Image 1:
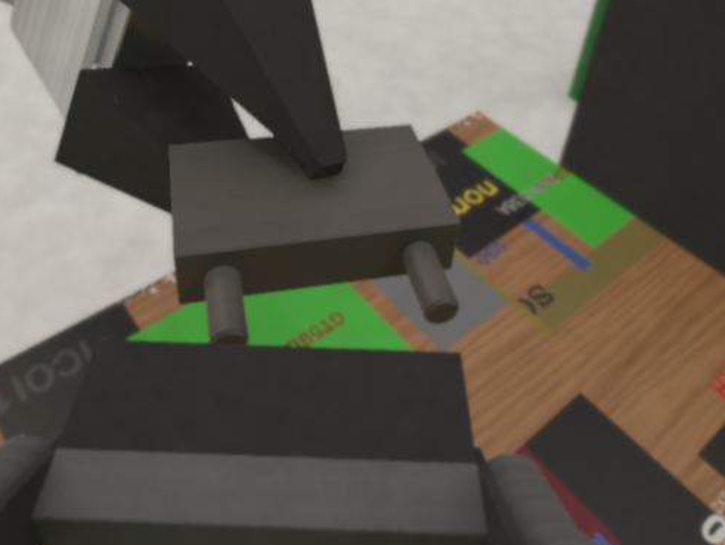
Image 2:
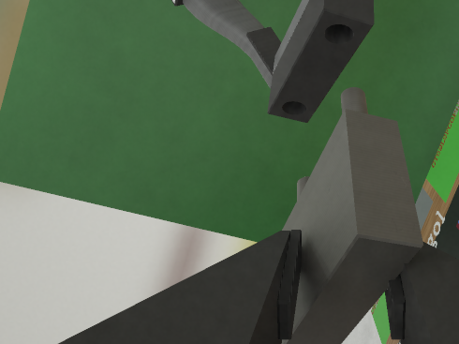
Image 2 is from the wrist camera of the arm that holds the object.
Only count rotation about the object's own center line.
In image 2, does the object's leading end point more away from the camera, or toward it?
away
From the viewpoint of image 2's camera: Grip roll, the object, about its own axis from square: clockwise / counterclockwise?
clockwise
